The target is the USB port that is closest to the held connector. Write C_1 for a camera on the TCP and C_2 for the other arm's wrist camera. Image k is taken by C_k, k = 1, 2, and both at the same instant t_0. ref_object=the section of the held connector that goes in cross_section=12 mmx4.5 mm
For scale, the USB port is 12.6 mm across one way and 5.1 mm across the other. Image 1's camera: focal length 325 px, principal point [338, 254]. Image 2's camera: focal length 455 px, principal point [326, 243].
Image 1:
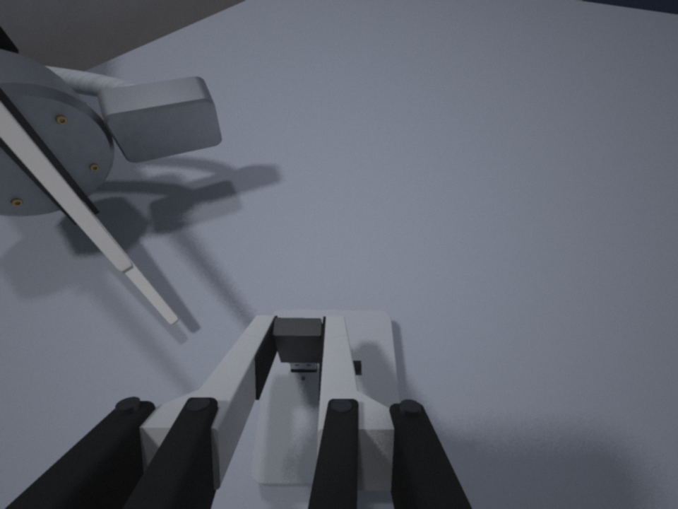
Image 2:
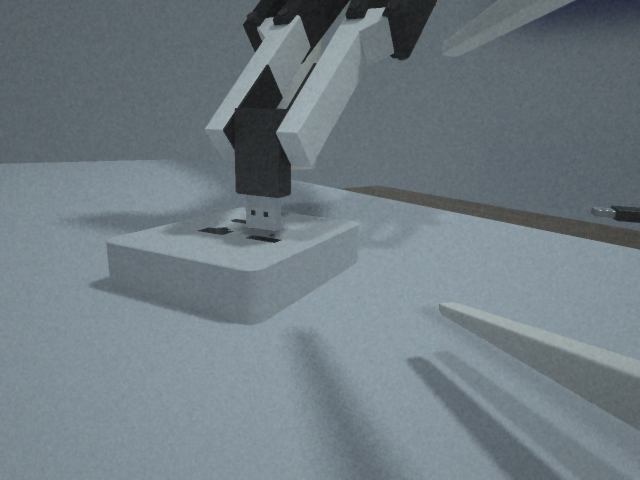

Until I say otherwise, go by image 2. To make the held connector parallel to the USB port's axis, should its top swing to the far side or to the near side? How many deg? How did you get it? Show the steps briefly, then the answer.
If it were straight, the held connector would be seen about 77° from end-on
It's seen about 77° from end-on
Its top leans 77 - 77 = 0°
Answer: 0°
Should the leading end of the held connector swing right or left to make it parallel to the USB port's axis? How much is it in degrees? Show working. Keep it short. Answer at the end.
Leading end at [263, 228]
30 mm back along its center line: [262, 141]
If it were straight, that would be at [262, 141]
The difference has a component of 0.1 px left
At about 3.01 px/mm, that's 0.1 / 3.01 = 0.0 mm
Its top leans asin(0.0 / 30) = 0° that way
Answer: 0°
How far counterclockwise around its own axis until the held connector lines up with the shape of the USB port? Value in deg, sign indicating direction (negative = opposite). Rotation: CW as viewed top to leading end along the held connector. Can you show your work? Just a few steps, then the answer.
Across its leading end, its midline runs from [249, 226] to [277, 230]
Matched to the USB port, that would run from [249, 226] to [277, 230]
So it's rolled about 0°
Answer: 0
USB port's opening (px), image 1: [304, 367]
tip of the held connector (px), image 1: [303, 364]
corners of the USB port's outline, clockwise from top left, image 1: [291, 361], [317, 362], [316, 372], [290, 372]
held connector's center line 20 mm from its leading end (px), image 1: [301, 348]
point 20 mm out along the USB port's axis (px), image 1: [301, 351]
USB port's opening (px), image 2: [263, 238]
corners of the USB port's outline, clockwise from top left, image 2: [244, 238], [253, 235], [282, 239], [274, 243]
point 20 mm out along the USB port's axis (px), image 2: [263, 182]
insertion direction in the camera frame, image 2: [-0.03, 0.97, 0.26]
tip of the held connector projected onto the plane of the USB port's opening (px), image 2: [263, 238]
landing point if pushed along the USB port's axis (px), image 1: [304, 367]
